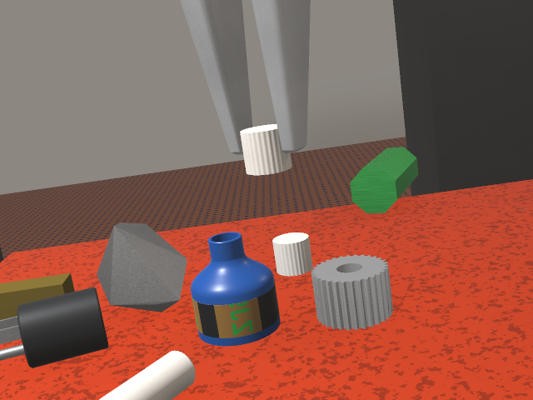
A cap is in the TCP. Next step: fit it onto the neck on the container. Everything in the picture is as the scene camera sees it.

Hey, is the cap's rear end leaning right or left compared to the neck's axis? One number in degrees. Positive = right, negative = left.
0
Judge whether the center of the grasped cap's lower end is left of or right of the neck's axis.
right
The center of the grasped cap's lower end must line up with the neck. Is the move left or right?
left
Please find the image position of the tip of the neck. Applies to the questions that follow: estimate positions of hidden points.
[224, 237]
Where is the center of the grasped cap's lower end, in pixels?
[269, 169]
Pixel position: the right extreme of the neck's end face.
[241, 234]
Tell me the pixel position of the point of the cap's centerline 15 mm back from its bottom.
[264, 137]
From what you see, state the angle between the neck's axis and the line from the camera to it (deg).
74°
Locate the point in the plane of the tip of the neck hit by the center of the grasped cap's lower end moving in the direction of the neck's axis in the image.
[277, 228]
